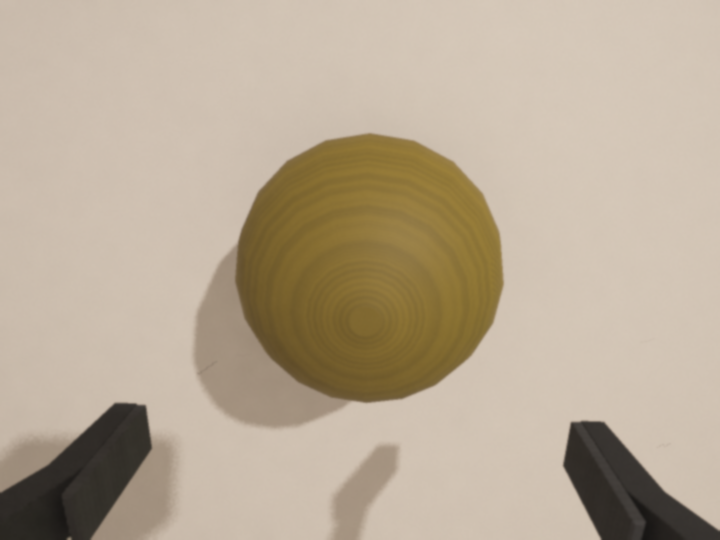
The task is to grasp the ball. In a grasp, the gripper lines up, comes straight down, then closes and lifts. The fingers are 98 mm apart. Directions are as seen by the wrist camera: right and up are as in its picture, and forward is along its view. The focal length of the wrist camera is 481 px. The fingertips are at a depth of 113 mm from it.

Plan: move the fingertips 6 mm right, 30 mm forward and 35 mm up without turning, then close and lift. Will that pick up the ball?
Yes.

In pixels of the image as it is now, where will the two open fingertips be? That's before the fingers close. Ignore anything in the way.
(212, 278) and (541, 288)

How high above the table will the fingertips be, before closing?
28 mm
